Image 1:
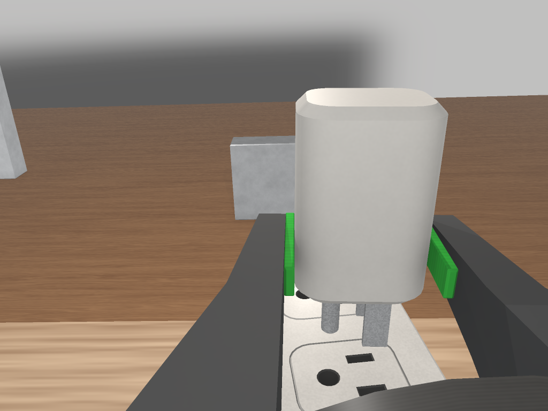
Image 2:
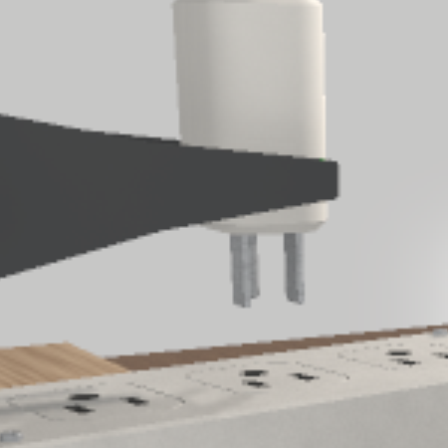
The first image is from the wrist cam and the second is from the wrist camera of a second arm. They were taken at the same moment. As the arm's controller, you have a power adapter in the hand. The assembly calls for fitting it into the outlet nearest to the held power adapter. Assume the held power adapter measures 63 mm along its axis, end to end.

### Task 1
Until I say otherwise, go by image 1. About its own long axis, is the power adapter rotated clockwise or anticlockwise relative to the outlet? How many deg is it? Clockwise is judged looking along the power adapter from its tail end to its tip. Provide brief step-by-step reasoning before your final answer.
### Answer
Across its tip, its midline runs from [321, 329] to [381, 330]
Matched to the outlet, that would run from [321, 331] to [380, 327]
So it's rolled about 8° clockwise
=> Clockwise, 8 degrees

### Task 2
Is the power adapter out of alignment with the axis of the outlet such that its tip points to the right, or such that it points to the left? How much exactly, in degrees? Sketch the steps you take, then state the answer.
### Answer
Tip at [351, 329]
50 mm back along its center line: [364, 153]
If it were straight, that would be at [359, 153]
The difference has a component of 5.0 px to the right
At about 4.44 px/mm, that's 5.0 / 4.44 = 1.1 mm
Its tail end leans asin(1.1 / 50) = 1° that way, so its tip points to the left
=> Left, 1 degree

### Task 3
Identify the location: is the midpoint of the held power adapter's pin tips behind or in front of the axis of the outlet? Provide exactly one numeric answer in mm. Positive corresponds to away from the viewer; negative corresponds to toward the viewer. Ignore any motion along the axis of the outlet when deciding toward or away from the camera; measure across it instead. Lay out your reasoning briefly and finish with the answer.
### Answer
Image 1: tip at [351, 329], outlet at [348, 375]
Image 2: tip at [259, 300], outlet at [267, 377]
Let g be the gap along the axis, d the offset away from image 1's camera, and s the offset to the right in image 1
s ≈ 0.3 mm
In image 1 it looks 11.8 mm out along the axis: 0.73 g + 0.69 d = 11.8
In image 2 it looks -0.9 mm across the axis (right is positive): 0.96 d + 0.27 s = -0.9
Solving: g = 17.1 mm, d = -1.0 mm
=> -1.0

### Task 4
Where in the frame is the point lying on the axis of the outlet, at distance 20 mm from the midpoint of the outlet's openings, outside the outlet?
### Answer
[350, 318]

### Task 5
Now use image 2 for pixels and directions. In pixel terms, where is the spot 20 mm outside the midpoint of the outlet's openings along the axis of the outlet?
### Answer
[262, 287]

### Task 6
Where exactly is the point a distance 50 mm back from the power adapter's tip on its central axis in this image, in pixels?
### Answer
[249, 59]

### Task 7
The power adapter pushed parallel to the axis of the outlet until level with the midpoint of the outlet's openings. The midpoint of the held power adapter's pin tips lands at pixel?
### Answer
[263, 377]

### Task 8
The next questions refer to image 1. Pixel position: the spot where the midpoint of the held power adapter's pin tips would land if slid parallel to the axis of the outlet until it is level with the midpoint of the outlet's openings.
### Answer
[349, 377]

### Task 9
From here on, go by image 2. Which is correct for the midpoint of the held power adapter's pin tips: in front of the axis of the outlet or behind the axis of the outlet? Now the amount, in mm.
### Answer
In front, 0.5 mm
